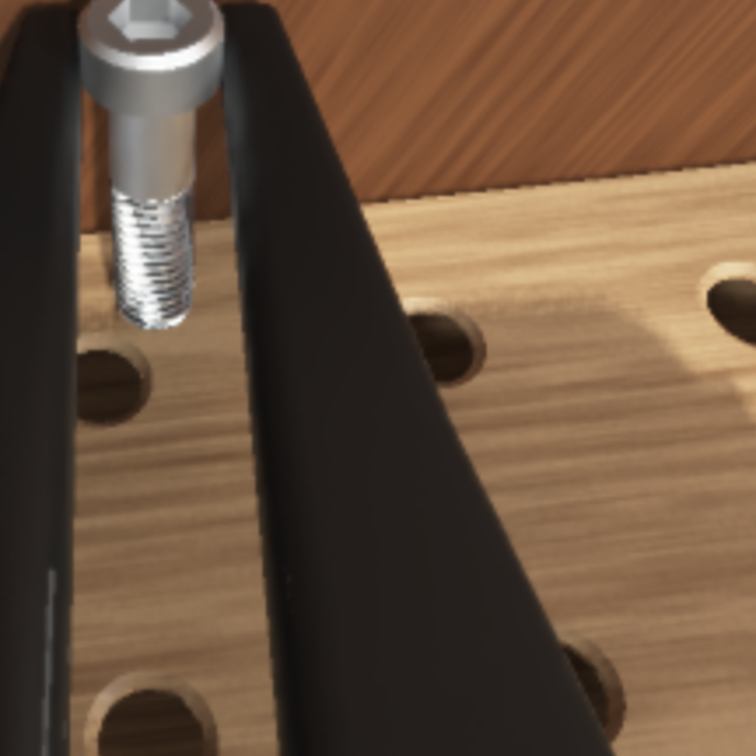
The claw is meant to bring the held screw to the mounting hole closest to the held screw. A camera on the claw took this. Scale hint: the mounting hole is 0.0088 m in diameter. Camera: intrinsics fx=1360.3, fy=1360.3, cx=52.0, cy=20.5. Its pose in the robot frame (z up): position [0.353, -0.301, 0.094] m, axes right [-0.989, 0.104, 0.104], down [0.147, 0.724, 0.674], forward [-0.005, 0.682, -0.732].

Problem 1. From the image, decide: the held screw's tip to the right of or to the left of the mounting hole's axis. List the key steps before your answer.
Tip at (153, 301), mounting hole at (97, 379)
Gap along the axis ≈ 3.8 mm
Pushed straight in, it lands at (153, 323)
Its miss has a component of 55.6 px to the right
Scale that way ≈ 9.93 px/mm
Offset = 55.6 / 9.93 = 5.6 mm
So: Right

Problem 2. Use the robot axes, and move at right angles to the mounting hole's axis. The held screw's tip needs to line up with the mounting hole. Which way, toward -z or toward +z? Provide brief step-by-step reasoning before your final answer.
Move to the right ≈ -5.6 mm, along [-0.99, 0.07, 0.14]
Move further from the camera ≈ -6.6 mm, along [-0.14, 0.01, -0.99]
z: -5.6 × 0.14 + -6.6 × -0.99 = 5.8 mm
So: +z

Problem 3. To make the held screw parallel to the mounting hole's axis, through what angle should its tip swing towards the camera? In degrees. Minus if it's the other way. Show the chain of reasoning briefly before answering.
If it were straight, the held screw would be seen about 35° from end-on
It's seen about 41° from end-on
Its back end leans 41 - 35 = 6° further from the camera, so its tip points nearer to the camera
So: -6

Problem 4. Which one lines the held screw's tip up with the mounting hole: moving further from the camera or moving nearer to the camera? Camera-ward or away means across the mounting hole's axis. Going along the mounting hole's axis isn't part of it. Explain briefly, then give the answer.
Tip at (153, 301), mounting hole at (97, 379)
Gap along the axis ≈ 3.8 mm
Pushed straight in, it lands at (153, 323)
Its miss has a component of 56.0 px further from the camera
Scale that way ≈ 8.51 px/mm
Offset = 56.0 / 8.51 = 6.6 mm
So: Nearer

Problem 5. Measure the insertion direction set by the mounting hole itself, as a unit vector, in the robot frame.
[0.07, 1.00, 0.00]

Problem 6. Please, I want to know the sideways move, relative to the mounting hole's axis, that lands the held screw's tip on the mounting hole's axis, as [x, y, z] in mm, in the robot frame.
[6.5, -0.4, 5.7]
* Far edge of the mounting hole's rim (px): (98, 341)
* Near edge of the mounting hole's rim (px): (97, 418)
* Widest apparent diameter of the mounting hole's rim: 89 px
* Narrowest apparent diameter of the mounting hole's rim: 77 px
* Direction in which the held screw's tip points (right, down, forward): [0.05, 0.80, 0.60]
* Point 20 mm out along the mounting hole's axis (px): (94, 255)
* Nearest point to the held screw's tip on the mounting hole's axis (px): (97, 357)
